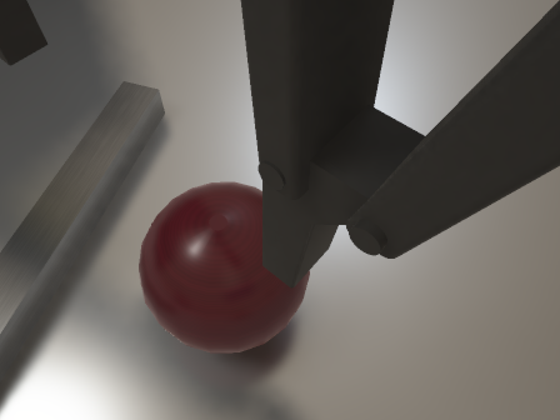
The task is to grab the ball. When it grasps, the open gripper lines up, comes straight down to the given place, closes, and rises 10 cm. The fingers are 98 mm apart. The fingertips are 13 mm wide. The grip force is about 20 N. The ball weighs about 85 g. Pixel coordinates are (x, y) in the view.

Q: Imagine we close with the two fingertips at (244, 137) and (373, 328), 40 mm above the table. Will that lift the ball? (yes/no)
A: no
